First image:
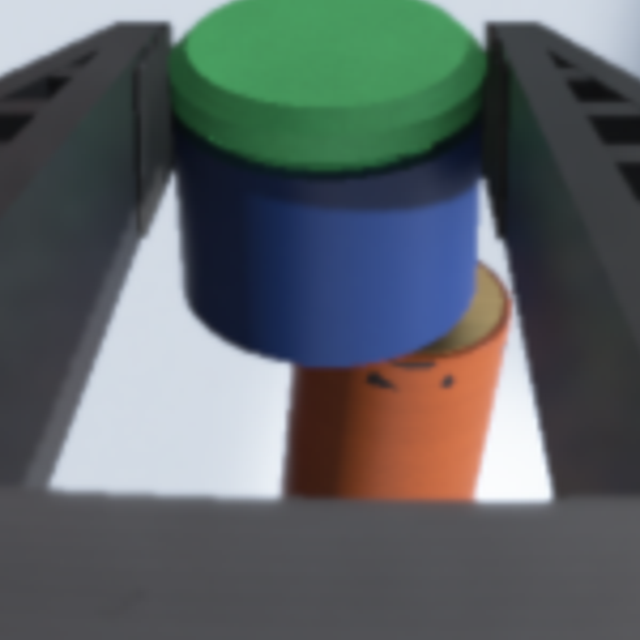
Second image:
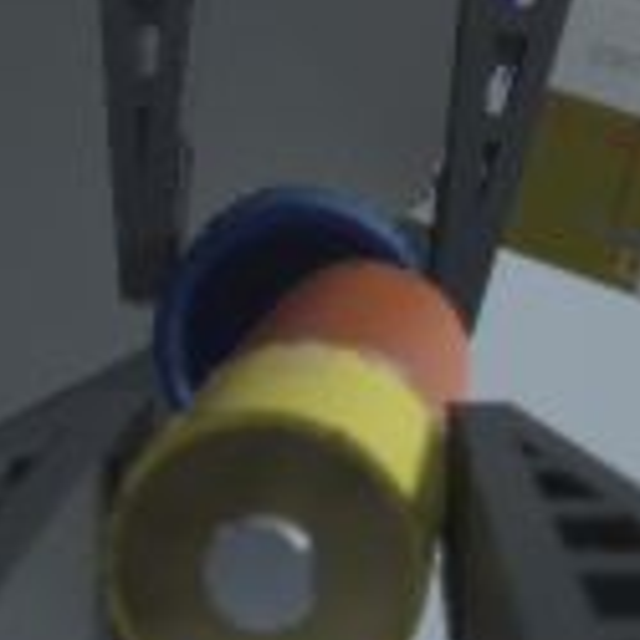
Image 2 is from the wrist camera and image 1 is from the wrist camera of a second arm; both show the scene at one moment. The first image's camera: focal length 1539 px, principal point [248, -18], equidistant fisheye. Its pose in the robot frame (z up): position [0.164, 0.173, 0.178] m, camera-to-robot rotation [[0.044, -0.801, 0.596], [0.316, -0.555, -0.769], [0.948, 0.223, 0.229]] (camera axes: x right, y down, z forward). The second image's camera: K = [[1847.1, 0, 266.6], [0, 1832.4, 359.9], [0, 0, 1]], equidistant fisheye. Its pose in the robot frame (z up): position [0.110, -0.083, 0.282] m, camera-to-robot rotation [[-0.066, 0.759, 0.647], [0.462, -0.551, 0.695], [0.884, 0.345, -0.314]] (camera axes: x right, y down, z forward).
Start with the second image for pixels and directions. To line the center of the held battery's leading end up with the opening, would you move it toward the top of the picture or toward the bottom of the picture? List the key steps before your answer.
Tip at [364, 364], opening at [291, 341]
Gap along the axis ≈ 2.6 mm
Pushed straight in, it lands at [364, 359]
Its miss has a component of 17.4 px toward the bottom of the picture
Scale that way ≈ 9.71 px/mm
Offset = 17.4 / 9.71 = 1.8 mm
So: Up

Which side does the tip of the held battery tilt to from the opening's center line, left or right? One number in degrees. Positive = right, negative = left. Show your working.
Tip at [364, 364]
50 mm back along its center line: [301, 490]
If it were straight, that would be at [364, 494]
The difference has a component of 62.7 px left
At about 13.76 px/mm, that's 62.7 / 13.76 = 4.6 mm
Its tail end leans asin(4.6 / 50) = 5° that way, so its tip points right
So: 5
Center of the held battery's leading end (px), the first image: [406, 292]
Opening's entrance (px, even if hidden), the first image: [329, 276]
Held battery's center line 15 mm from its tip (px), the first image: [389, 409]
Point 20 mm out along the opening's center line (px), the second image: [282, 380]
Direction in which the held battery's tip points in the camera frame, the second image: [0.14, -0.18, 0.97]
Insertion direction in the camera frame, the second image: [0.05, -0.19, 0.98]
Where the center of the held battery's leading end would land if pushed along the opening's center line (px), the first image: [407, 270]

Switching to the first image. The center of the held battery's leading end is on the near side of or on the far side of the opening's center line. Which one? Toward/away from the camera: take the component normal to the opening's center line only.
Far side

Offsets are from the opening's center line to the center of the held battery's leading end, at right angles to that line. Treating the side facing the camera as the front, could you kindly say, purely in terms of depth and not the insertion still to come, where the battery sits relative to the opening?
Behind it

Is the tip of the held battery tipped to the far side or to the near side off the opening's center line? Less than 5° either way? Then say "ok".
ok

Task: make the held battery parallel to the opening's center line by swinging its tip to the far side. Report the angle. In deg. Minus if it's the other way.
0
